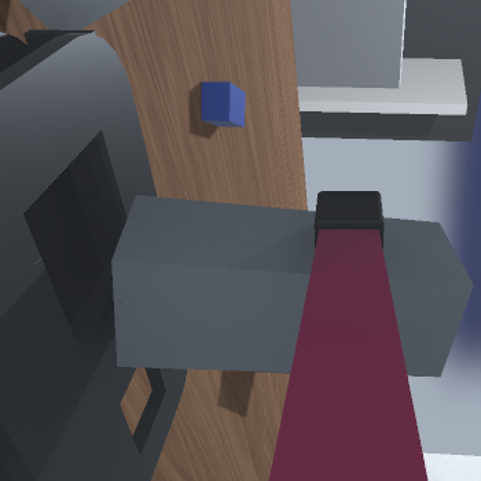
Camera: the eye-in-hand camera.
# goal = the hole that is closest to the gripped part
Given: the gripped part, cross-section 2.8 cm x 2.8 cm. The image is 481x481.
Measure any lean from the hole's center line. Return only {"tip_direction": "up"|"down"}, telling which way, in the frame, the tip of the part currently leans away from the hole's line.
{"tip_direction": "up"}

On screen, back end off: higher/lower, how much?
Lower, 1.7°

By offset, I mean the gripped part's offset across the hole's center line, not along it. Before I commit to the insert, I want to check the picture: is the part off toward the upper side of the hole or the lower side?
It's off toward the lower side in the picture.

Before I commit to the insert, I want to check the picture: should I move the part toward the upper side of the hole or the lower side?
Move it toward the upper side in the picture.

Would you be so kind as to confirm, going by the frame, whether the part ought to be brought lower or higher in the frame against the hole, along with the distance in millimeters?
Higher, 9 mm

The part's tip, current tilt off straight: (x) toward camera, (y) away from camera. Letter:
x

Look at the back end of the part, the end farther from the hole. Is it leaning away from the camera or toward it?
Away

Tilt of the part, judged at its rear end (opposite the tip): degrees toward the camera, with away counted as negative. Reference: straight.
-15.1°

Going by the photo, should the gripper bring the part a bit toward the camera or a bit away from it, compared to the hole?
A bit toward the camera, 7 mm.

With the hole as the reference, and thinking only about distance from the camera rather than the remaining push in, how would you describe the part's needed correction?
Closer to the camera
